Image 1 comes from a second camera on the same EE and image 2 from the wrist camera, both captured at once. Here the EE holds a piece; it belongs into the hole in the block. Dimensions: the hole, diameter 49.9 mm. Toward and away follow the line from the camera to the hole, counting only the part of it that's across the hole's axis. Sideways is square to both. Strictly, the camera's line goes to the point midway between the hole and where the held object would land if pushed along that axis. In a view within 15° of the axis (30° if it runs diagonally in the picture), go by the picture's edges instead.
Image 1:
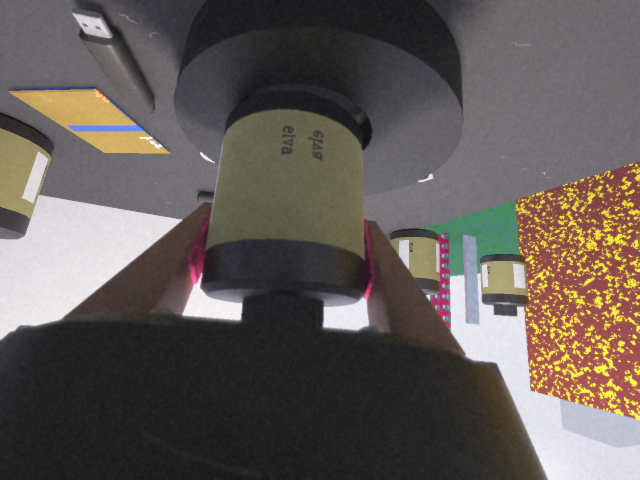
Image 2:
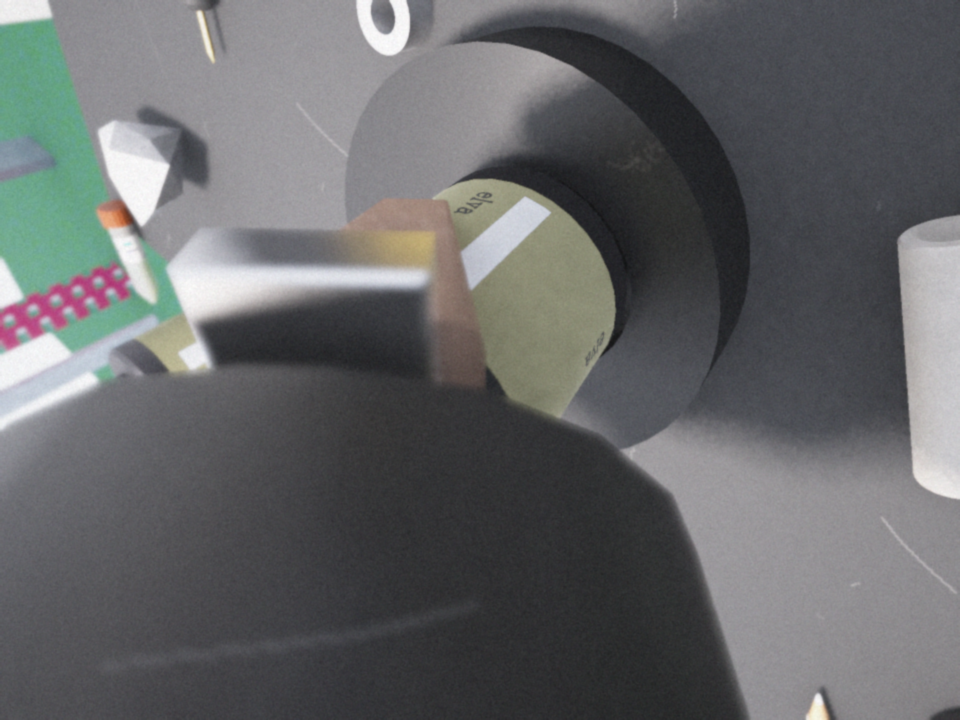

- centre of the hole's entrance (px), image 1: [303, 133]
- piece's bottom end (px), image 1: [295, 137]
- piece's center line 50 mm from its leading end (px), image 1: [286, 272]
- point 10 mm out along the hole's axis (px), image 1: [301, 157]
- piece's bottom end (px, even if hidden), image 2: [525, 270]
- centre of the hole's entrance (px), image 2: [529, 277]
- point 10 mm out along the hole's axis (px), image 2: [505, 296]
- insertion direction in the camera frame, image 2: [0.59, -0.53, 0.62]
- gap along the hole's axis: 2.3 mm
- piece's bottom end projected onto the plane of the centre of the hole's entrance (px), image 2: [530, 266]
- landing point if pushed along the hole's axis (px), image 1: [295, 132]
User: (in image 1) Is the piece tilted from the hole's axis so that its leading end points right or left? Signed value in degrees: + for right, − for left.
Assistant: -2.4
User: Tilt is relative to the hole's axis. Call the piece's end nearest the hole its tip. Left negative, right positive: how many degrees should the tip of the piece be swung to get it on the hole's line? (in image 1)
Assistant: 2.4°
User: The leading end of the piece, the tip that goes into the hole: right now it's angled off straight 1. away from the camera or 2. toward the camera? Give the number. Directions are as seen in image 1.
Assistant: 1
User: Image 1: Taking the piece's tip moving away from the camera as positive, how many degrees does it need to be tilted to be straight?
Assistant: -4.8°
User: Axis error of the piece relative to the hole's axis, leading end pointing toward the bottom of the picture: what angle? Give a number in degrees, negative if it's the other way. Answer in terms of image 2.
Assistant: -5.3
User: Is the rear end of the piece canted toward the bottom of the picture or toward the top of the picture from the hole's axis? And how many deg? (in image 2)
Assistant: down, 5.3 degrees
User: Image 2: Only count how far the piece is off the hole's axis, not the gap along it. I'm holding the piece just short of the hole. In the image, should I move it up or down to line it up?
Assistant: down
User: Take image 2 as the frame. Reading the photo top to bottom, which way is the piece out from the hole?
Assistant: Toward the top
